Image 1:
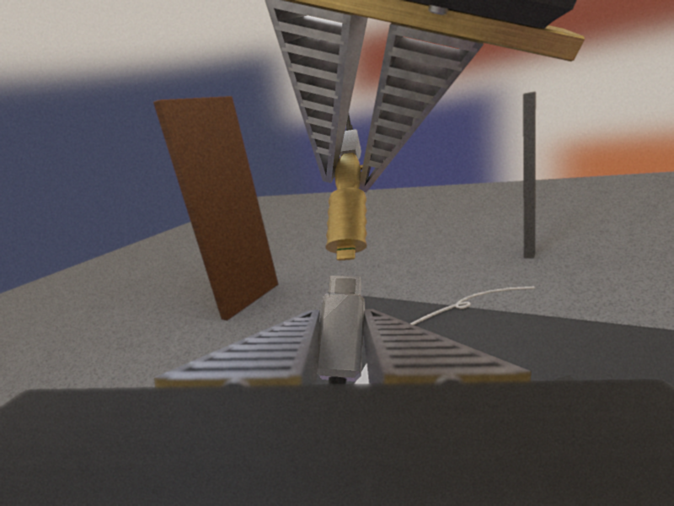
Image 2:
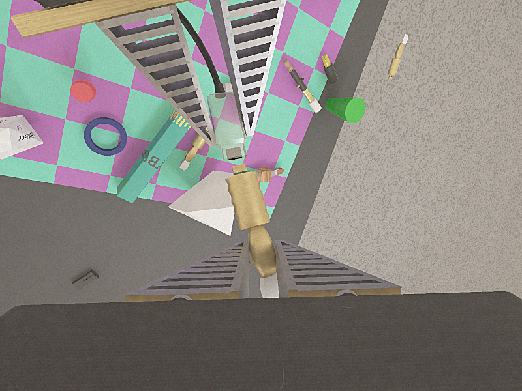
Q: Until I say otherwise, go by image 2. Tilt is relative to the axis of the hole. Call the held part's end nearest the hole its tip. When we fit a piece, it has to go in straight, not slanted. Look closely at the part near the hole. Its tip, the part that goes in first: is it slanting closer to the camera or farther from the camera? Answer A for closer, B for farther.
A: A

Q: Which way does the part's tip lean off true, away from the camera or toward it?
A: Toward

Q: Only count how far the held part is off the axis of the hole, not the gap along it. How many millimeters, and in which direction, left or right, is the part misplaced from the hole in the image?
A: 1 mm, right

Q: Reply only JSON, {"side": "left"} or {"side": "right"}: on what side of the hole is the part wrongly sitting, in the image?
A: {"side": "right"}

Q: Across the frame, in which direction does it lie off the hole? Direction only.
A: right

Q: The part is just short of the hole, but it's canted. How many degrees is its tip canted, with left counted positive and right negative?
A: +3°

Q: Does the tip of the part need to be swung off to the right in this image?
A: Yes.

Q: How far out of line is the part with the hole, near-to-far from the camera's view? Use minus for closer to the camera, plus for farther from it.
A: -5 mm

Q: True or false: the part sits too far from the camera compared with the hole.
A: False

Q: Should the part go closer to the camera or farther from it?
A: Farther
